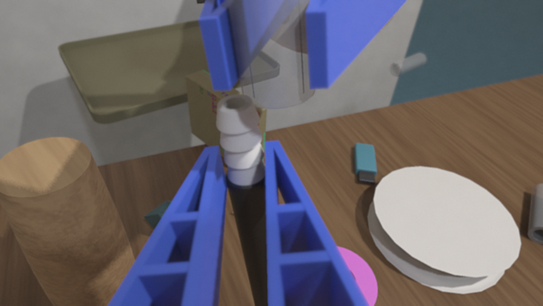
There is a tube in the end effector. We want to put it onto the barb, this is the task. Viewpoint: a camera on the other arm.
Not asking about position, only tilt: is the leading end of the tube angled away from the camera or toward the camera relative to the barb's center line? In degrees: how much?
5 deg toward
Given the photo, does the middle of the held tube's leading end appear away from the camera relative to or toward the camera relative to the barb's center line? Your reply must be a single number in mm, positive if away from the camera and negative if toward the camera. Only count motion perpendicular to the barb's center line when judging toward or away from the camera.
-5.7
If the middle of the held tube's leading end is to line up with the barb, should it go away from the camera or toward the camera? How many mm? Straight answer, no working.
5.7 mm away
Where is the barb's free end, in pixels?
[234, 103]
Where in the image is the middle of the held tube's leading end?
[278, 93]
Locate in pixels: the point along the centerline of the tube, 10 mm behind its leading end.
[274, 49]
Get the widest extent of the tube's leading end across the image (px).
73
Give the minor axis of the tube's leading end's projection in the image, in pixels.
30
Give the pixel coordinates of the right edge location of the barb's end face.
[252, 100]
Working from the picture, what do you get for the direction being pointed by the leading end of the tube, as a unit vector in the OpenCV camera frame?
[0.10, 0.83, 0.55]
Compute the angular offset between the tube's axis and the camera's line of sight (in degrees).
66
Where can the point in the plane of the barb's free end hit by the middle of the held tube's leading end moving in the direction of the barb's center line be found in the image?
[280, 109]
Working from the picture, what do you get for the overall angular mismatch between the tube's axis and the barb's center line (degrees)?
5
